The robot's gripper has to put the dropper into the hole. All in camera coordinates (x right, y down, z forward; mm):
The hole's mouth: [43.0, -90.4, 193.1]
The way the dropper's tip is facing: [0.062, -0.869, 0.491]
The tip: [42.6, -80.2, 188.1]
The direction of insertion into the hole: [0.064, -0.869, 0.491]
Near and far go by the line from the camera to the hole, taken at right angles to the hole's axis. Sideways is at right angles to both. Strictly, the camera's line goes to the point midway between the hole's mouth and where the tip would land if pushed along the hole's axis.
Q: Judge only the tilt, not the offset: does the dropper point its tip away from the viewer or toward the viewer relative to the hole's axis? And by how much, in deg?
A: 0.0 degrees
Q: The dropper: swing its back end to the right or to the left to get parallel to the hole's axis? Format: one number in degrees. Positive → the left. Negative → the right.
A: 0.1
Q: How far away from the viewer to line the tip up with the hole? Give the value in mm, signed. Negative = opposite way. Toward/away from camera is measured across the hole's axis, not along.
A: -0.7
